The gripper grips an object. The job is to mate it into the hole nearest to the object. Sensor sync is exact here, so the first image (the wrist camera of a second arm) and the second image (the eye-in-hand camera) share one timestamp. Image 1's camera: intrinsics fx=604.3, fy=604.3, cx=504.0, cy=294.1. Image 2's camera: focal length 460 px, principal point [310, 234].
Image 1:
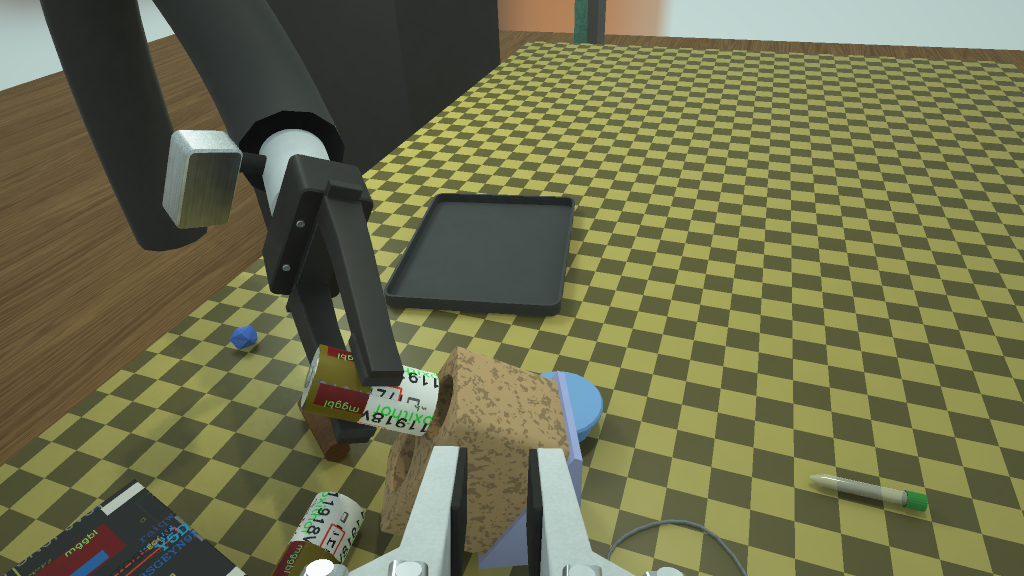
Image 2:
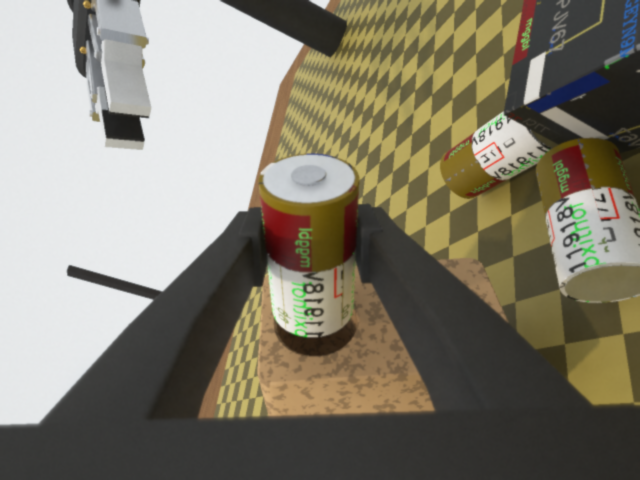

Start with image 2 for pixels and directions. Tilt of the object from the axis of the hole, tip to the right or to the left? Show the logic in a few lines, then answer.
Tip at [312, 305]
50 mm back along its center line: [309, 204]
If it were straight, that would be at [302, 209]
The difference has a component of 7.6 px to the right
At about 2.95 px/mm, that's 7.6 / 2.95 = 2.6 mm
Its back end leans asin(2.6 / 50) = 3° that way, so its tip points to the left
So: Left
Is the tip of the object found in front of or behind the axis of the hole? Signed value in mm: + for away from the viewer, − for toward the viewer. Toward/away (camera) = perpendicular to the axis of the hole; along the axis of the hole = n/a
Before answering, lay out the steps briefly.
Image 2: tip at [312, 305], hole at [316, 319]
Image 1: tip at [427, 404], hole at [438, 406]
Let g be the gap along the axis, d the offset away from image 2's camera, and s the offset to the right in image 2
s ≈ -1.0 mm
In image 2 it looks 5.8 mm out along the axis: 0.62 g + 0.78 d = 5.8
In image 1 it looks 5.8 mm out along the axis: 0.96 g - 0.22 d + 0.19 s = 5.8
Solving: g = 6.7 mm, d = 2.1 mm
So: +2.1
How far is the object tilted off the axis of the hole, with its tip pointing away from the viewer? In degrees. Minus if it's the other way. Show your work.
Tip at [312, 305]
50 mm back along its center line: [309, 204]
If it were straight, that would be at [302, 209]
The difference has a component of 4.5 px away from the viewer
At about 1.8 px/mm, that's 4.5 / 1.8 = 2.5 mm
Its back end leans asin(2.5 / 50) = 3° that way, so its tip points toward the viewer
So: -3
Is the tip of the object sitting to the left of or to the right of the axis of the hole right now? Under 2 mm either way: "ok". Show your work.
Tip at [312, 305], hole at [316, 319]
Gap along the axis ≈ 6.7 mm
Pushed straight in, it lands at [313, 316]
Its miss has a component of 2.4 px to the left
Scale that way ≈ 2.4 px/mm
Offset = 2.4 / 2.4 = 1.0 mm
So: ok
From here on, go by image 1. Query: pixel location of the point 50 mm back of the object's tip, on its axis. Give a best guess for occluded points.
[332, 382]
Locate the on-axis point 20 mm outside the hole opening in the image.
[403, 395]
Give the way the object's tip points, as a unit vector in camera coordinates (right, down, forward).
[0.89, 0.28, 0.34]
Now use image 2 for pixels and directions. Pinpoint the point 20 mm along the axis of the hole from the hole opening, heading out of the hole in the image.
[313, 287]
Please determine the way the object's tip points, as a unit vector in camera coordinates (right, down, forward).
[0.02, 0.79, 0.62]
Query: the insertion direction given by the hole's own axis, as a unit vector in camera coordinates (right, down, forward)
[0.07, 0.75, 0.66]
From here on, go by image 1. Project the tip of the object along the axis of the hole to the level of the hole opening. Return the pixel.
[439, 408]
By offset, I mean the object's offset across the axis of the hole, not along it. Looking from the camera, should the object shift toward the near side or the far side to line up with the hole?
Far side
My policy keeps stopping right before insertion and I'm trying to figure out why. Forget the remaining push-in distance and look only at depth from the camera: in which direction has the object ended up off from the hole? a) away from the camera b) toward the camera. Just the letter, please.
b
